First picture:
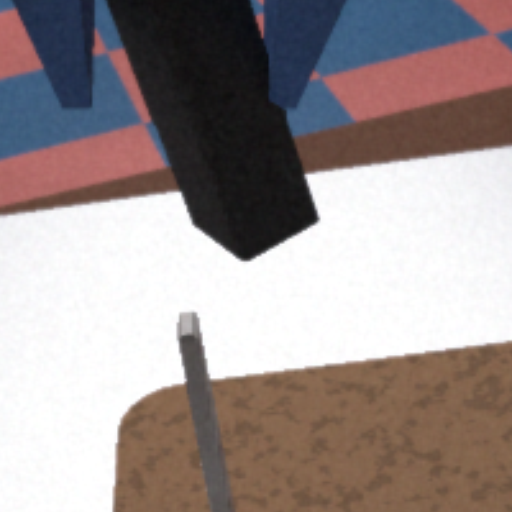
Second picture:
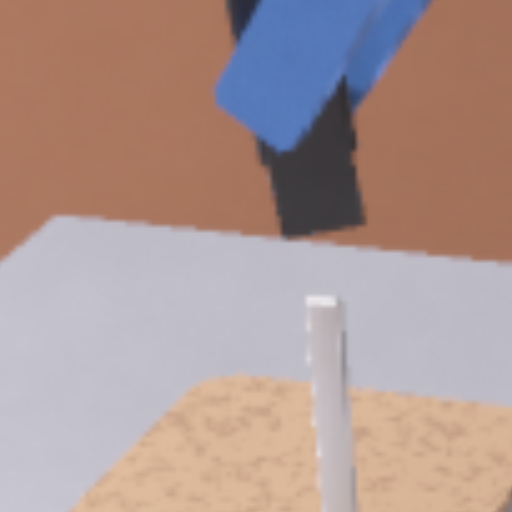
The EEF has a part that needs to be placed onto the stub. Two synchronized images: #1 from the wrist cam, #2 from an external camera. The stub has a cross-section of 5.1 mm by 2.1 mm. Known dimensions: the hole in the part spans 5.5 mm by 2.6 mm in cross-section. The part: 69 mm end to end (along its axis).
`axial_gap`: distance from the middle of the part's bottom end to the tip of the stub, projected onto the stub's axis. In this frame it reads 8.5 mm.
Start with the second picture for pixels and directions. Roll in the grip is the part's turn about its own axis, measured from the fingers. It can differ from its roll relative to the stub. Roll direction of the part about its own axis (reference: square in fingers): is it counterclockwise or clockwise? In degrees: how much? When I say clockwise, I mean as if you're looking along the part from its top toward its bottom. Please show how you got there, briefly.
Across its bottom, its midline runs from [280, 225] to [363, 210]
Square in the fingers, that would run from [282, 215] to [361, 220]
So it's rolled about 26° counterclockwise
Answer: 26° counterclockwise
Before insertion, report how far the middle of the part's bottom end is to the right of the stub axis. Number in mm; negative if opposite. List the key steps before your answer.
Bottom at [321, 218], stub at [323, 298]
Gap along the axis ≈ 8.5 mm
Pushed straight on, it lands at [326, 272]
Its miss has a component of 4.4 px right
Scale that way ≈ 7.09 px/mm
Offset = 4.4 / 7.09 = 0.6 mm
Answer: 0.6
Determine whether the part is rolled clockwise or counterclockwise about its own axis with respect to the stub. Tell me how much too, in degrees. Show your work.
Across its bottom, its midline runs from [280, 225] to [363, 210]
Matched to the stub, that would run from [283, 215] to [361, 220]
So it's rolled about 27° counterclockwise
Answer: 27° counterclockwise
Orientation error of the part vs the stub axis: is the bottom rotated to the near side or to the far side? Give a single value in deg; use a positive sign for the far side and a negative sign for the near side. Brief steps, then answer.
If it were straight, the part would be seen about 67° from end-on
It's seen about 59° from end-on
Its top leans 67 - 59 = 8° to the near side, so its bottom points to the far side
Answer: 8
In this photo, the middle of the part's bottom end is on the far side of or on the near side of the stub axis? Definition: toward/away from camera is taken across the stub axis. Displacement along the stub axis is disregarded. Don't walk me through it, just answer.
far side
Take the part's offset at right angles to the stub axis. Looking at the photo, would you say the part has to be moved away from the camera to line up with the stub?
No
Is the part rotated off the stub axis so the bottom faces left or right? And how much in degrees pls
6° right
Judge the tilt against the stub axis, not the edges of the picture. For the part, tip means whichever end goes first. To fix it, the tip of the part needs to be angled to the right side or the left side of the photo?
It needs to be angled to the left side.
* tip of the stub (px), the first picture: [186, 322]
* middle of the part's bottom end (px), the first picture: [255, 224]
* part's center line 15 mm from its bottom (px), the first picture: [209, 93]
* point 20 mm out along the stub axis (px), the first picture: [153, 150]
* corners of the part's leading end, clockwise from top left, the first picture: [190, 225], [265, 185], [323, 222], [244, 266]
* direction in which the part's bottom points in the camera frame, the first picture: [0.31, 0.86, 0.40]
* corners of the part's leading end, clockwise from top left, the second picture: [277, 209], [360, 194], [366, 226], [282, 242]
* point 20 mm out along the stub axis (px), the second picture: [313, 167]
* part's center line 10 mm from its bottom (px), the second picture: [310, 157]
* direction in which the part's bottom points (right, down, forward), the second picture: [0.10, 0.84, 0.54]
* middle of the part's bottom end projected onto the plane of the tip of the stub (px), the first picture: [266, 294]
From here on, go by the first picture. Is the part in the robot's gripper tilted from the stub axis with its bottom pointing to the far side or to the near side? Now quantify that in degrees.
3° to the near side
